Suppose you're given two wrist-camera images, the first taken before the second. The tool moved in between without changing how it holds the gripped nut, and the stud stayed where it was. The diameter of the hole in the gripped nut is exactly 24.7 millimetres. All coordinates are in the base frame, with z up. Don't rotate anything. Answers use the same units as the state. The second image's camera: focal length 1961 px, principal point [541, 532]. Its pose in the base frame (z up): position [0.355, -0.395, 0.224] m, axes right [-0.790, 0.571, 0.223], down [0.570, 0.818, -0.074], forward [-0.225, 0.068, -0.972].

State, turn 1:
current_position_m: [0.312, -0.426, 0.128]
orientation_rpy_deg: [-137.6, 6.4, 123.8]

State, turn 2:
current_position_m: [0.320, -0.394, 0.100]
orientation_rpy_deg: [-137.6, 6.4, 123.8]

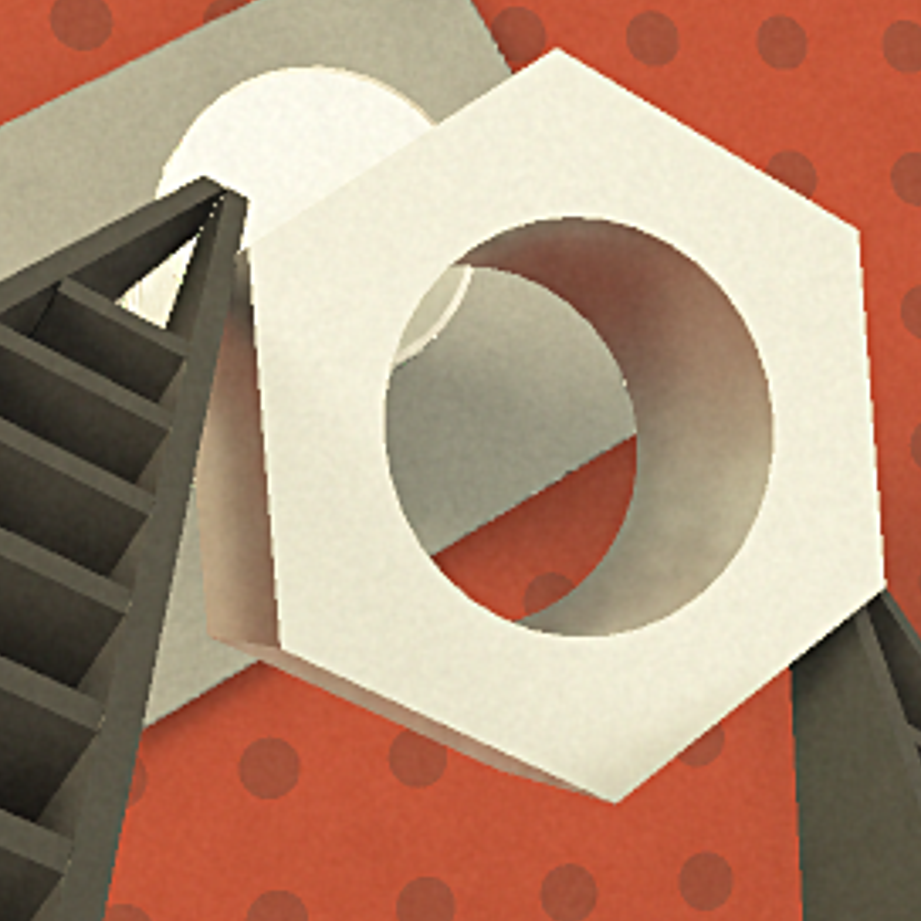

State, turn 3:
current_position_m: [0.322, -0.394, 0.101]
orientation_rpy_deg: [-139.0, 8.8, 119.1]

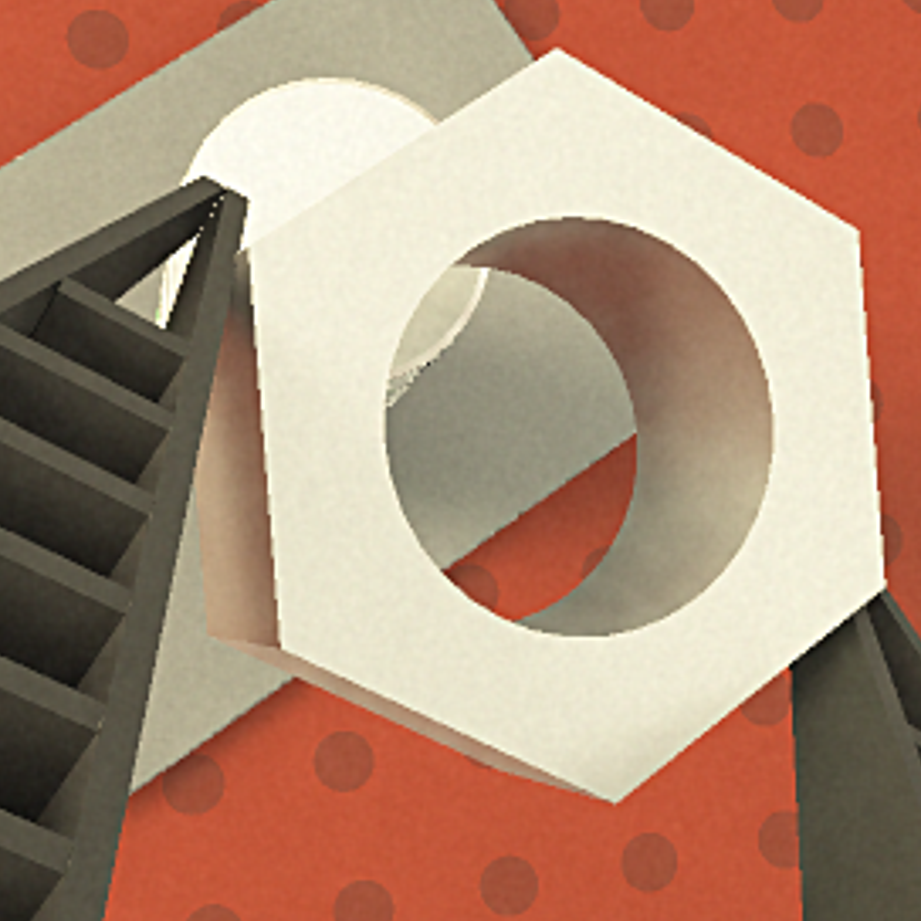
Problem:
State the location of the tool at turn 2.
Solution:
[0.320, -0.394, 0.100]
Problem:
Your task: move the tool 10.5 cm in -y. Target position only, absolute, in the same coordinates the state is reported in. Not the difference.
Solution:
[0.322, -0.499, 0.101]
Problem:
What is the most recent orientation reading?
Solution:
[-139.0, 8.8, 119.1]
